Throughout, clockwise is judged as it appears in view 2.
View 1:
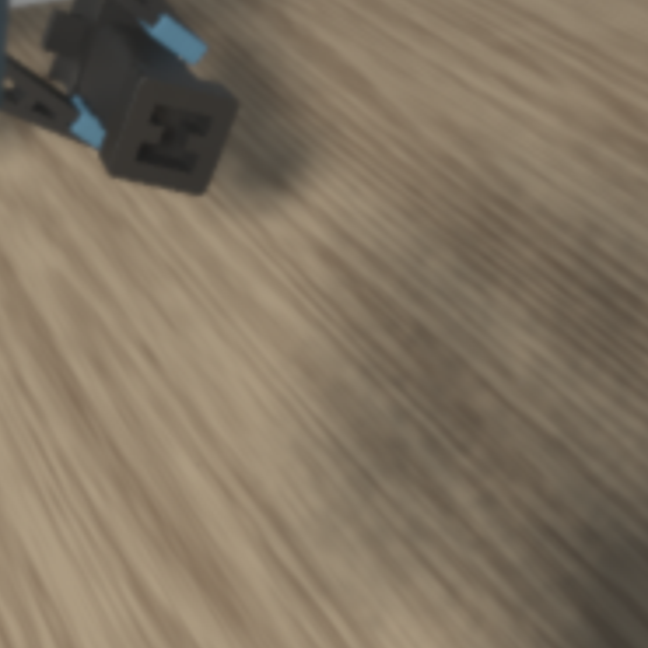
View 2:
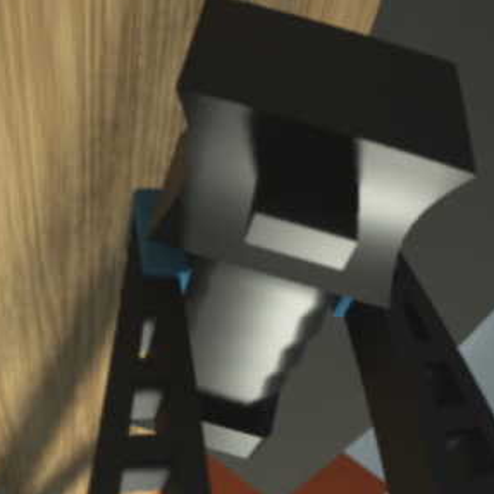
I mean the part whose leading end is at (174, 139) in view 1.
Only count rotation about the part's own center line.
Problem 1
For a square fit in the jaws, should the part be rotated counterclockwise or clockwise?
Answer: counterclockwise

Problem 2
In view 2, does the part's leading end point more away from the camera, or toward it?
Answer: away
